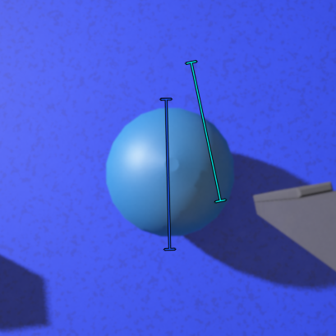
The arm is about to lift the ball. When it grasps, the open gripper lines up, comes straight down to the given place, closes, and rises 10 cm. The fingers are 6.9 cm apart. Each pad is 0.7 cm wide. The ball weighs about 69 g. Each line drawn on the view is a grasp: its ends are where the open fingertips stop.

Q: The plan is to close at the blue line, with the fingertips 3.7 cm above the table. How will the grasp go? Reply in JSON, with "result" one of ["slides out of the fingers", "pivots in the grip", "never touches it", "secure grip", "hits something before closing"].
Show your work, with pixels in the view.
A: Open fingertips: (166, 99) and (169, 249)
Way in: clear.
The fingers overlap it by 2.3 cm from their tips.
Width at the pads: 5.7 cm
Once gripped, the pads press on it about 10° from head-on.
Weight: about 69 g
Center of mass: (170, 172), 0.2 cm horizontally from the middle of where it's gripped
The pads can hold that.
Answer: {"result": "secure grip"}
